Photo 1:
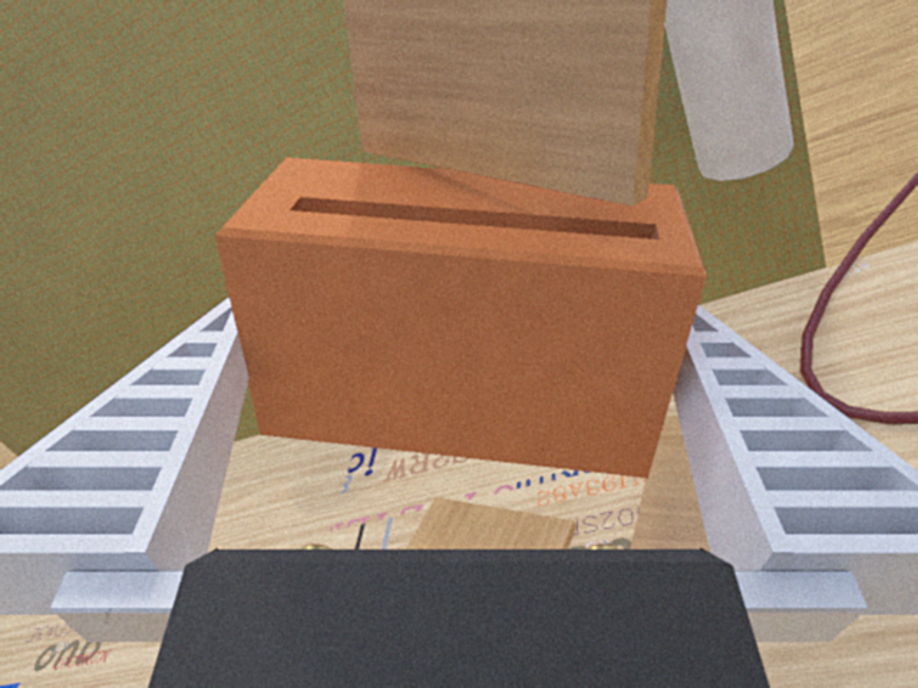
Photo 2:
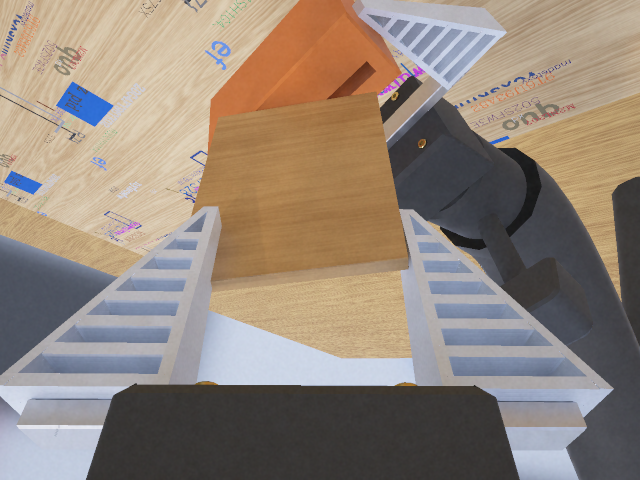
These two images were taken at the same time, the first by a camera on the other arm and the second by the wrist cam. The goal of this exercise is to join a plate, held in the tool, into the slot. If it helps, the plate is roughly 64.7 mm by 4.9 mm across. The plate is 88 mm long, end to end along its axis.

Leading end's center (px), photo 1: (484, 171)
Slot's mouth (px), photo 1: (471, 217)
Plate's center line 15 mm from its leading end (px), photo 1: (482, 88)
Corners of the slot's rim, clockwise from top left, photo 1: (300, 196), (656, 224), (659, 239), (289, 210)
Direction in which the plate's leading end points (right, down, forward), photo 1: [0.05, 0.86, 0.51]
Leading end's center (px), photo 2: (297, 109)
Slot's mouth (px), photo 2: (312, 121)
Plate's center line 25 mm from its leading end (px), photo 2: (295, 145)
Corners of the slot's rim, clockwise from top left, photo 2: (256, 165), (366, 61), (376, 71), (266, 172)
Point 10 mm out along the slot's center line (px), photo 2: (315, 134)
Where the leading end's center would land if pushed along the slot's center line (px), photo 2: (296, 104)
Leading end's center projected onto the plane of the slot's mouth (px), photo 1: (483, 193)

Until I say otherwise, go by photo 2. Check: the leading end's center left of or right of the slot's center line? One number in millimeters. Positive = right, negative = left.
-5.3

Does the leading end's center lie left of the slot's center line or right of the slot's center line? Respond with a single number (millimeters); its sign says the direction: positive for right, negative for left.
-5.3

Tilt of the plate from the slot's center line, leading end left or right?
Right

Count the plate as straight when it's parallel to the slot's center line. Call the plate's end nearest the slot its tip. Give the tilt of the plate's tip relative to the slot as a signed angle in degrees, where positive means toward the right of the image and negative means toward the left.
+7°

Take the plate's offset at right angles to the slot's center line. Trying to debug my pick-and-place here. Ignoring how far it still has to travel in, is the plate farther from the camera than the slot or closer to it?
Closer

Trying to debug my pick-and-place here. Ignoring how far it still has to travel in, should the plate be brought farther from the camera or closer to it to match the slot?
Farther

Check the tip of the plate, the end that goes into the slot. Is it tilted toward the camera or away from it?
Away from it

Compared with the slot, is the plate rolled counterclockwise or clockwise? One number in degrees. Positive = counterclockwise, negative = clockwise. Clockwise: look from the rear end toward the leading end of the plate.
-34

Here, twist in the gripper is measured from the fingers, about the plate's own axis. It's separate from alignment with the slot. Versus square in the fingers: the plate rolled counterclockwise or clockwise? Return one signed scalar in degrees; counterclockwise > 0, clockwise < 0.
11
